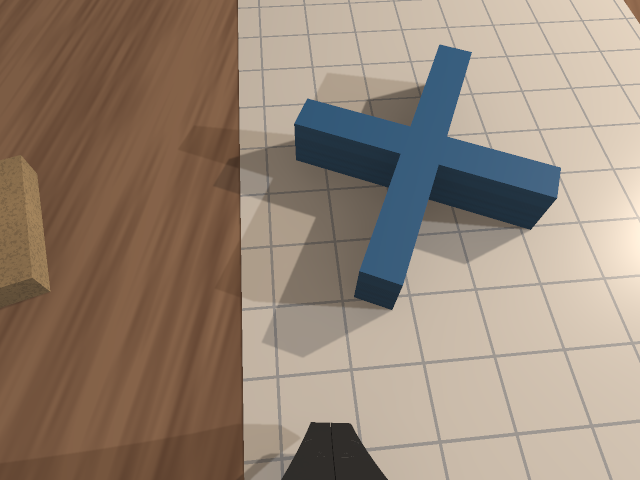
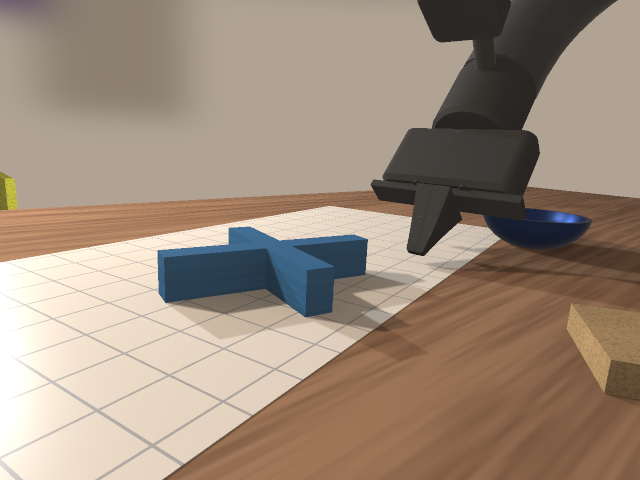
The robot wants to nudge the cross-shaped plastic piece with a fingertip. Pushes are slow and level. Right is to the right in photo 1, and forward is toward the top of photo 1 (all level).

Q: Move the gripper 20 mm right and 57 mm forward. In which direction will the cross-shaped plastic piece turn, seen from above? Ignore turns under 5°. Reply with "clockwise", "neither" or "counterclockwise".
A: neither

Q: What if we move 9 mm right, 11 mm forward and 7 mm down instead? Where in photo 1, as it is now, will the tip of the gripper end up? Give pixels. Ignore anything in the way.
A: (356, 393)

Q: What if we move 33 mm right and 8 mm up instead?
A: (448, 425)

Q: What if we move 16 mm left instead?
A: (277, 428)

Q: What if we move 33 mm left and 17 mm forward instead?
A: (223, 368)
